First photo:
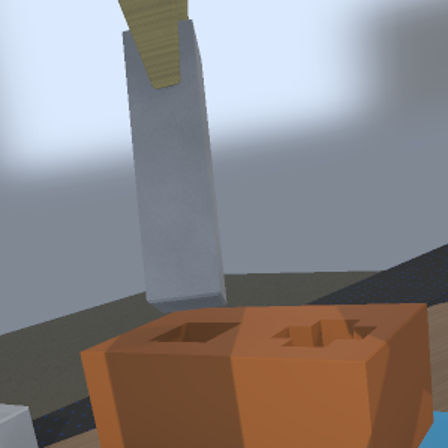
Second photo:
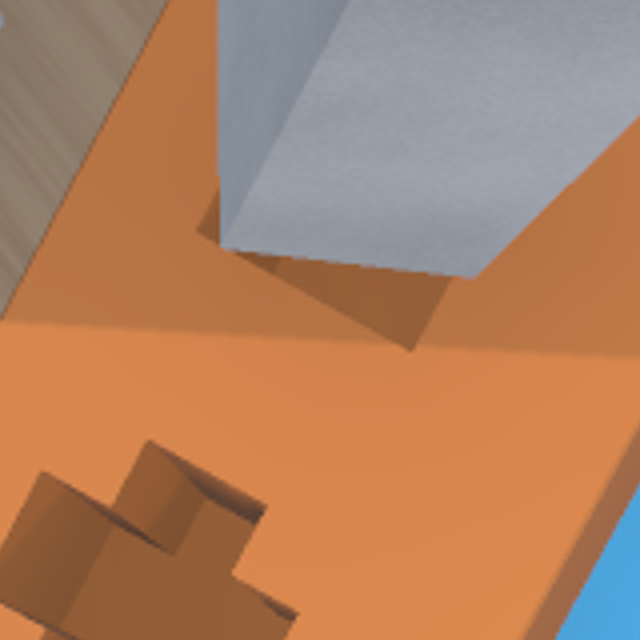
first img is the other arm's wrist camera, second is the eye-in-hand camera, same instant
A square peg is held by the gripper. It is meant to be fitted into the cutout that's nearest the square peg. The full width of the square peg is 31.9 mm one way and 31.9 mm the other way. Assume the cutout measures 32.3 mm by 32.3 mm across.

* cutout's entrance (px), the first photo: (195, 331)
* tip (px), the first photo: (189, 304)
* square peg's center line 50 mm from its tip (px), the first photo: (178, 198)
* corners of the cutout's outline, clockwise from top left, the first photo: (146, 341), (187, 322), (243, 322), (205, 342)
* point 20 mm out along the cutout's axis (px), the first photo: (188, 289)
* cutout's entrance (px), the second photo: (362, 182)
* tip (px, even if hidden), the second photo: (347, 133)
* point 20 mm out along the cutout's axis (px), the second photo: (343, 116)
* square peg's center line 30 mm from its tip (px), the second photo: (412, 29)
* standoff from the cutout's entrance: 12.9 mm
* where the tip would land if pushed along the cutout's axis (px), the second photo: (359, 175)
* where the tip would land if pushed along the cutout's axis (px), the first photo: (193, 332)
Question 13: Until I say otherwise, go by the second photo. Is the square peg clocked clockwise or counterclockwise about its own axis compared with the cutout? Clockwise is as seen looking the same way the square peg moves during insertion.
counterclockwise
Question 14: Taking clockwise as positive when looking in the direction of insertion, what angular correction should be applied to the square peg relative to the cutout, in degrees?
29°
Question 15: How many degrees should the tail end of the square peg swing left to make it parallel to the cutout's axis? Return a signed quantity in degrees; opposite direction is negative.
19
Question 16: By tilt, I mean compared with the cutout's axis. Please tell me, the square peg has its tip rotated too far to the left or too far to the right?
Too far to the left.
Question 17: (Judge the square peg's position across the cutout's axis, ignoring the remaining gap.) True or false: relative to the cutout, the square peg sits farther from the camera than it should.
True
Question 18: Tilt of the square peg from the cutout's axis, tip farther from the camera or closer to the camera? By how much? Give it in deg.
farther, 7 deg
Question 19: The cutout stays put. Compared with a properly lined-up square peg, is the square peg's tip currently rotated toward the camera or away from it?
The tip is rotated 7° away from the camera.
